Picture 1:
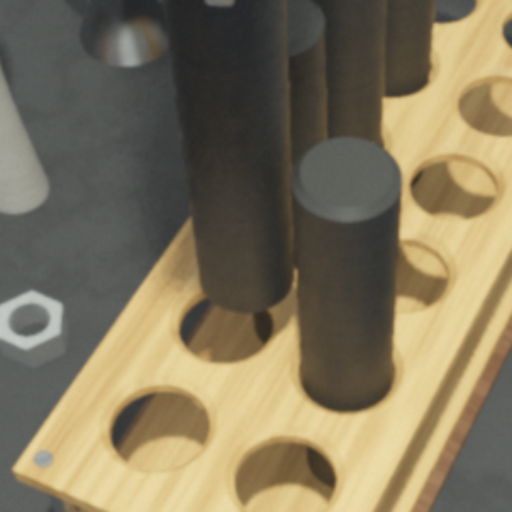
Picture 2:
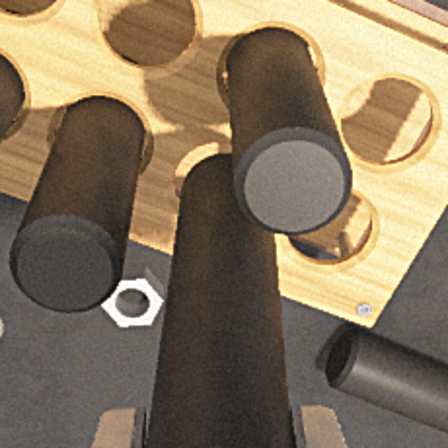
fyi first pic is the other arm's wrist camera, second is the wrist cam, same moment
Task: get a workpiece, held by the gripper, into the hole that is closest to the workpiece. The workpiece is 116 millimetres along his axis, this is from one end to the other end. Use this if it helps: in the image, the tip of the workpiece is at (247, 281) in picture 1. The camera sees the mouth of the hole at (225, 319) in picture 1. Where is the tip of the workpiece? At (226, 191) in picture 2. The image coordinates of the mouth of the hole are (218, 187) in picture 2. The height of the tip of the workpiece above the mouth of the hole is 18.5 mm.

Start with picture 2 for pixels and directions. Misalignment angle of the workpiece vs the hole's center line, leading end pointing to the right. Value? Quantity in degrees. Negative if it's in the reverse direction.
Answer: 2

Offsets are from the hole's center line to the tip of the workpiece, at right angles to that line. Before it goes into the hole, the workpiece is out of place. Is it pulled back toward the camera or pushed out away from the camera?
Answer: Pulled back

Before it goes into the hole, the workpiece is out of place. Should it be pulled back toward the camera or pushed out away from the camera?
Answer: Pushed out

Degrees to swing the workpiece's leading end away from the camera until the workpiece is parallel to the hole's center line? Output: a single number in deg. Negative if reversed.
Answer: -1

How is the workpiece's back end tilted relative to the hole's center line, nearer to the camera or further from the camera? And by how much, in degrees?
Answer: nearer, 1 degree

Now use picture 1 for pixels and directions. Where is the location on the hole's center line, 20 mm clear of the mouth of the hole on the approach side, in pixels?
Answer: (218, 270)

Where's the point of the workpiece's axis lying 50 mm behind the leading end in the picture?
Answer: (235, 127)

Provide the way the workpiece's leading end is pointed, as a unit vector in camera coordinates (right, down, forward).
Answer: [-0.04, 0.51, 0.86]

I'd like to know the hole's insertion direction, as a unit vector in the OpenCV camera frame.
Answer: [-0.02, 0.48, 0.88]

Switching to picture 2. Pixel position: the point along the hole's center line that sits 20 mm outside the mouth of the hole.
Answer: (219, 219)

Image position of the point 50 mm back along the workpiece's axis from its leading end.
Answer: (223, 288)

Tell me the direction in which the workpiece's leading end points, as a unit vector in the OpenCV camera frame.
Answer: [0.02, -0.47, 0.88]

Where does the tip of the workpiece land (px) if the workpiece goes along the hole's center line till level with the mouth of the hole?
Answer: (225, 163)

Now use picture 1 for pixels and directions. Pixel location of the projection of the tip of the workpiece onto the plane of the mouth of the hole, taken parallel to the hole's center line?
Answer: (252, 326)
